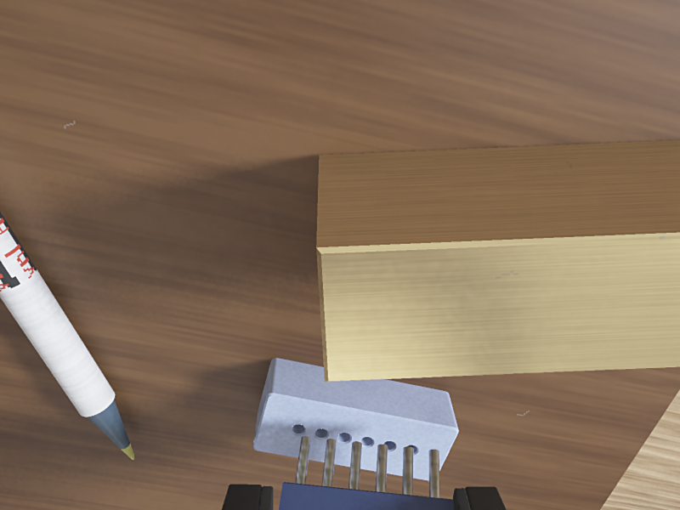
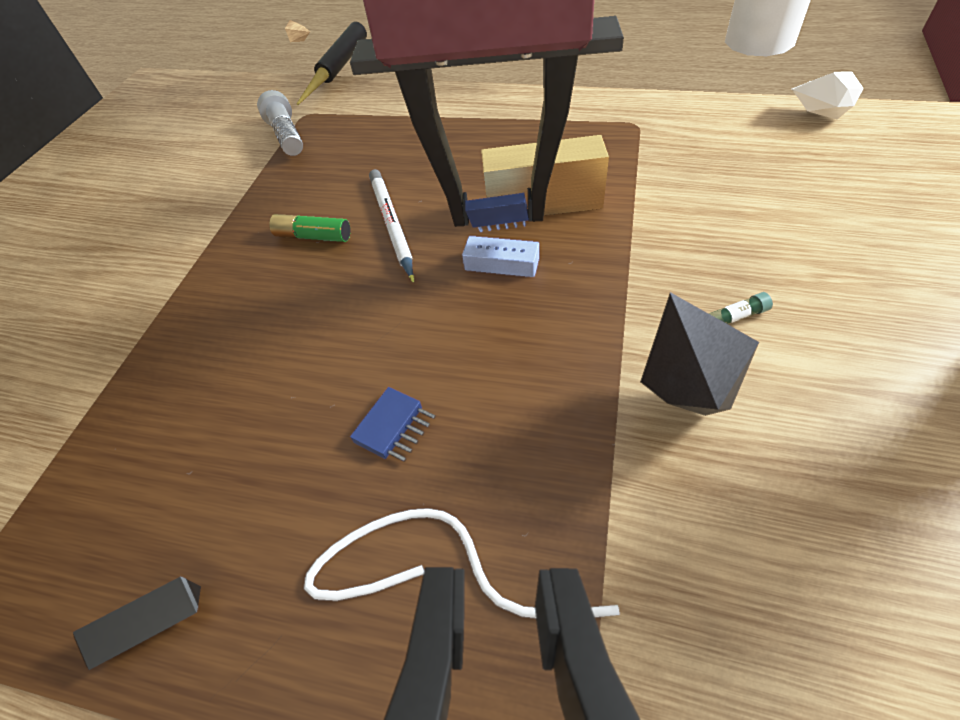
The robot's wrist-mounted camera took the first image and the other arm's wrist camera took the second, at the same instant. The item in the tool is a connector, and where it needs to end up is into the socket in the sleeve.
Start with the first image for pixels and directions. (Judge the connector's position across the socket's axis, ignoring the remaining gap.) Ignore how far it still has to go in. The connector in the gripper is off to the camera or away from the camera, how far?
To the camera, 8 mm.
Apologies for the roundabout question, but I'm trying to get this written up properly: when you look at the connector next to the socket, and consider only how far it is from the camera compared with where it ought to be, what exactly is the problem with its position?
It's too close to the camera
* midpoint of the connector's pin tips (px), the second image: (502, 227)
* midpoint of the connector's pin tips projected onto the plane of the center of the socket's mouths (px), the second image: (503, 239)
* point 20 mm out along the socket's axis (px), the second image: (498, 221)
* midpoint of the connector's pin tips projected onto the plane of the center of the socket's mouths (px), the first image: (367, 413)
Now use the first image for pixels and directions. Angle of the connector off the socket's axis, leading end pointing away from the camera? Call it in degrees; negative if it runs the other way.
-22
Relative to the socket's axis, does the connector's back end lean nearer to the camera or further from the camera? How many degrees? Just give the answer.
further, 22°
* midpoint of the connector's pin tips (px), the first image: (369, 444)
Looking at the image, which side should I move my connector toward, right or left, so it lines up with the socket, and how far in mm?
Left, 3 mm
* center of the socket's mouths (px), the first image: (355, 440)
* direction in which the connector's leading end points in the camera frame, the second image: [0.19, 0.23, 0.96]
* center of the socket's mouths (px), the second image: (500, 248)
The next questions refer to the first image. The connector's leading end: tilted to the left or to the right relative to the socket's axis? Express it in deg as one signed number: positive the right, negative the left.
8
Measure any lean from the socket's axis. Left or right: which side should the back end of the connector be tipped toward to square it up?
Right
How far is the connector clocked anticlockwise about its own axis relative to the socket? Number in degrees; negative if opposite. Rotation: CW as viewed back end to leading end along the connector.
13
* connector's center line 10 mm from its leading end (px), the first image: (366, 496)
